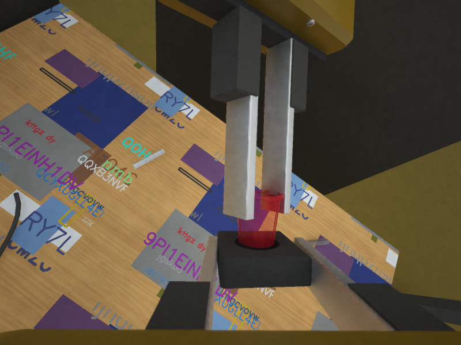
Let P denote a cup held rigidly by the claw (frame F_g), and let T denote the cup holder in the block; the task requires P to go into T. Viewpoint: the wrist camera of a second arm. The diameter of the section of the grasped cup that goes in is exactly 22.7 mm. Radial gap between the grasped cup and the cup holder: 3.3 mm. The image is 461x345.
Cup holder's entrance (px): [256, 242]
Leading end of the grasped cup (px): [256, 240]
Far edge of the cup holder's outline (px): [256, 236]
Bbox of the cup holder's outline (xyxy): [234, 236, 279, 250]
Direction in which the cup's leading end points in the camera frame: [-0.05, 1.00, 0.07]
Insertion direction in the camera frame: [-0.02, 1.00, 0.01]
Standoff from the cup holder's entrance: 1.7 mm
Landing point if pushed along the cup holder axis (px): [255, 243]
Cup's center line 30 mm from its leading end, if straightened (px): [257, 194]

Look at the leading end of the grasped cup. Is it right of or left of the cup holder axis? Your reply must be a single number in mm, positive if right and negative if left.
-0.4

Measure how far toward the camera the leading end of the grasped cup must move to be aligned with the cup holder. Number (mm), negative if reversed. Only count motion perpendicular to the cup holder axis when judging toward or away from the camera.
-2.5

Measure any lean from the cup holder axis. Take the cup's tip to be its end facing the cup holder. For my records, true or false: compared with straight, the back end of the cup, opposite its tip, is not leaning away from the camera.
True

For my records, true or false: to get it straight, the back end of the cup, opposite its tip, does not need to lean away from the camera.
False
